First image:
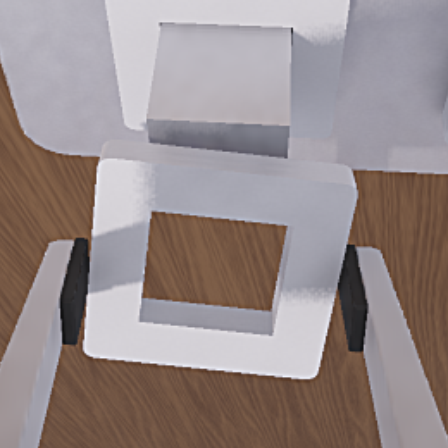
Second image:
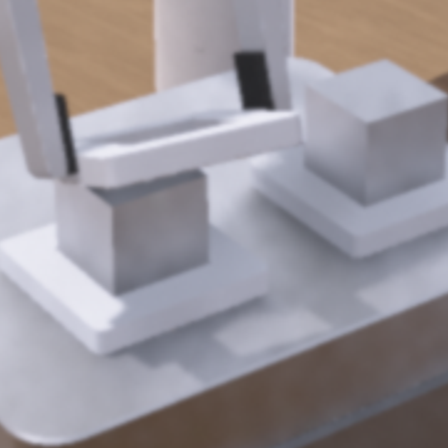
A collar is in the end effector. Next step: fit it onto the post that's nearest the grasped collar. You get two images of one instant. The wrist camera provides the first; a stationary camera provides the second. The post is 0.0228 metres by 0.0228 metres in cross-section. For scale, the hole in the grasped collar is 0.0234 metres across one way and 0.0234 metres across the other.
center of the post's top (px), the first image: [218, 162]
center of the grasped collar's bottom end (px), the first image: [214, 252]
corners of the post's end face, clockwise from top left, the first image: [146, 118], [289, 125], [284, 202], [155, 195]
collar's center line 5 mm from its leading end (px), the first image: [214, 271]
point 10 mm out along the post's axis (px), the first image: [214, 215]
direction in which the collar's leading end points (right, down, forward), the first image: [0.02, -0.40, 0.92]
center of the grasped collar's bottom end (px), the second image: [167, 161]
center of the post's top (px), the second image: [130, 168]
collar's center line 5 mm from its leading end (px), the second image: [163, 136]
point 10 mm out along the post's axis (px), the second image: [129, 125]
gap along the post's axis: 8.5 mm
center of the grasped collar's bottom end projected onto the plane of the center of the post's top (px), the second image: [168, 198]
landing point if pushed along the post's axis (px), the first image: [217, 209]
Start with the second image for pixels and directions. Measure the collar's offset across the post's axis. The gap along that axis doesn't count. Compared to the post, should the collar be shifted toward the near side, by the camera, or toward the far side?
Toward the far side, 12.9 mm.
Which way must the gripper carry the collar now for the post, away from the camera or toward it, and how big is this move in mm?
Away from the camera, 12.9 mm.
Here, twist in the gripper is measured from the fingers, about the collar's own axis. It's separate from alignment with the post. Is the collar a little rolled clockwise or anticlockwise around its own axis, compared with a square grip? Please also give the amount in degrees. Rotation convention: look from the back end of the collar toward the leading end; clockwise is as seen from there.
clockwise, 6.0°
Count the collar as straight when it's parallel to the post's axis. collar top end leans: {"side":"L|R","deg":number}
{"side":"L","deg":8.8}
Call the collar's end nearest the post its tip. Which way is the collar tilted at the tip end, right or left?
Right
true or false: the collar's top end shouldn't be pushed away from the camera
true
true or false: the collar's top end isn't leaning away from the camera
false
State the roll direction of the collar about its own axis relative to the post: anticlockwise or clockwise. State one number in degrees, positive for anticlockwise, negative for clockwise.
-7.0
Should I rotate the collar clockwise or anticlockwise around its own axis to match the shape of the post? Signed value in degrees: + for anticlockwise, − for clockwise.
7.0
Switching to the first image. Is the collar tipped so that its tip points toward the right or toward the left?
Its tip points toward the left.
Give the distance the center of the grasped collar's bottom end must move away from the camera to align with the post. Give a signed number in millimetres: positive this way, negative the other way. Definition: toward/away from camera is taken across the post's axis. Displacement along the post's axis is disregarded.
-14.9
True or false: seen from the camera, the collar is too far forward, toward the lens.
False
